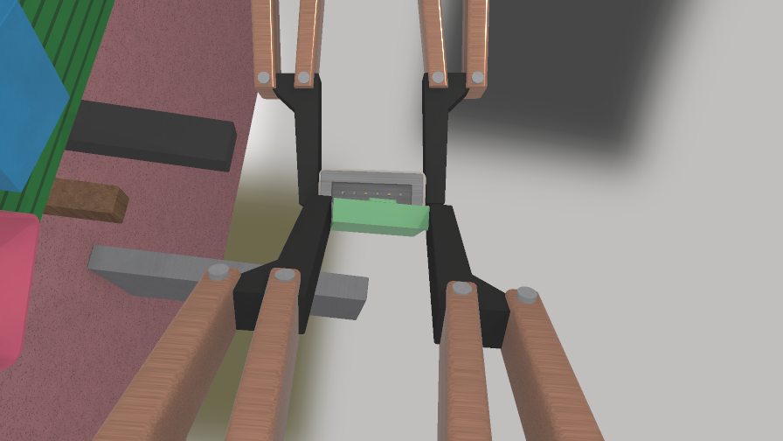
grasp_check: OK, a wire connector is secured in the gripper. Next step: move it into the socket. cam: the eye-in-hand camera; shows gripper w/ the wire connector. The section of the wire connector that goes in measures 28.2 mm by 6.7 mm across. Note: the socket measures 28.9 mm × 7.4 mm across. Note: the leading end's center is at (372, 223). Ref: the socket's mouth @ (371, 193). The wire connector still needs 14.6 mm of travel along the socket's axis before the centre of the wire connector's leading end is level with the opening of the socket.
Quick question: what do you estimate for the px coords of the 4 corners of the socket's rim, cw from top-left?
(331, 181), (412, 184), (411, 205), (330, 202)
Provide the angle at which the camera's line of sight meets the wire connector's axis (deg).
16°
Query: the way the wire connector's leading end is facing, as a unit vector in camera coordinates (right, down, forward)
[-0.22, 0.20, 0.95]
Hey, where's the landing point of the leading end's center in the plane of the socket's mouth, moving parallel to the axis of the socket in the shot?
(373, 223)
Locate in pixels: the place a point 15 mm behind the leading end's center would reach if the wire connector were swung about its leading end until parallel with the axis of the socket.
(371, 223)
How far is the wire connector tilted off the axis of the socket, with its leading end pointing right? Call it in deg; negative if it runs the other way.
-12
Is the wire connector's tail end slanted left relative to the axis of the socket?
no
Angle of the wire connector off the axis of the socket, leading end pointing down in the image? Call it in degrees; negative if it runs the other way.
11
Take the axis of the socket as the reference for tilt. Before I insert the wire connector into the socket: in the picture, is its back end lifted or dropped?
Lifted
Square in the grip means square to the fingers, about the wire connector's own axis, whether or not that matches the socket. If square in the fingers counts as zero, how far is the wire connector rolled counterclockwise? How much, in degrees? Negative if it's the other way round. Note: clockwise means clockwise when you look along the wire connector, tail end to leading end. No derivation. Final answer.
2
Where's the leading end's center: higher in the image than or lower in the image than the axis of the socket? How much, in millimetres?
lower, 10.9 mm
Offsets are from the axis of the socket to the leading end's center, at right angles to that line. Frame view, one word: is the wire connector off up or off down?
down
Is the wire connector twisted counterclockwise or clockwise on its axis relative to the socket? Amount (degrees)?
clockwise, 2°
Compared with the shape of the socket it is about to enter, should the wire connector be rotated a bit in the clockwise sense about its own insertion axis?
No
